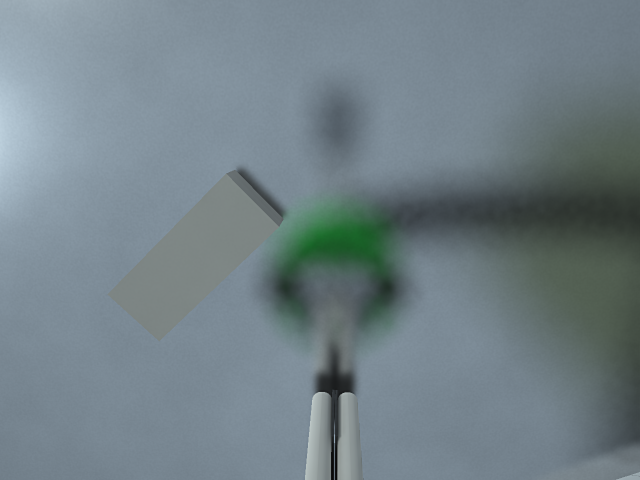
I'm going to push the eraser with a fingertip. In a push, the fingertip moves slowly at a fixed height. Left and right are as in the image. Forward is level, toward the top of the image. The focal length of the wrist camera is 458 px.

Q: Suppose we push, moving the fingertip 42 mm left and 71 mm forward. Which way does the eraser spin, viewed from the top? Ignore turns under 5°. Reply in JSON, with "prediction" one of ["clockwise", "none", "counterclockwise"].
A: {"prediction": "counterclockwise"}

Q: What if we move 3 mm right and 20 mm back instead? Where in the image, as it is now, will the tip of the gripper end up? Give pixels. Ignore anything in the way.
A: (343, 466)
